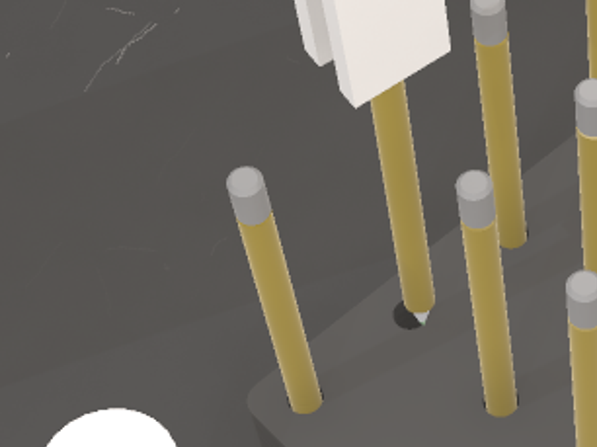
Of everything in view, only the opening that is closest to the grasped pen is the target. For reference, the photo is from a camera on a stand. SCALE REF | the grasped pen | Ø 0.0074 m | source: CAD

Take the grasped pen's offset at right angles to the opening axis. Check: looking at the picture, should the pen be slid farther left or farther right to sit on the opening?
Farther left

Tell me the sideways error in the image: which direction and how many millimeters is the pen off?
Right, 2 mm

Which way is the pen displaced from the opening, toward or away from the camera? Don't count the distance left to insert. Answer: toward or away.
toward
